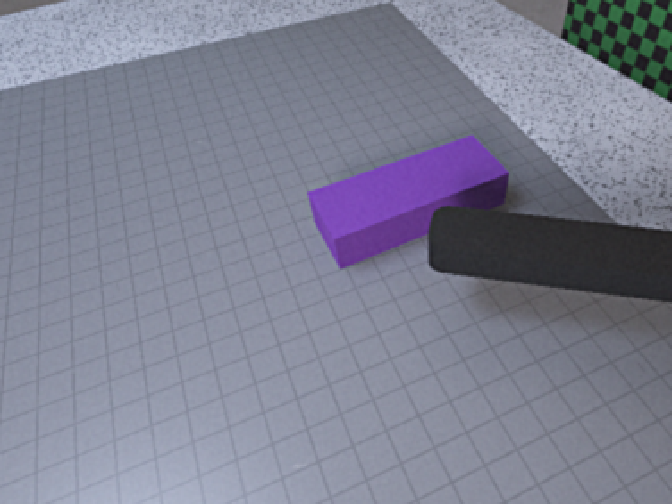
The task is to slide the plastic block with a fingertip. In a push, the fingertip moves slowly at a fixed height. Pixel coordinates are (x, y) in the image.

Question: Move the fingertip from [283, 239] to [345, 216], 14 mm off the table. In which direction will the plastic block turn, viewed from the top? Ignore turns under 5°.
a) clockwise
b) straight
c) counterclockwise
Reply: b
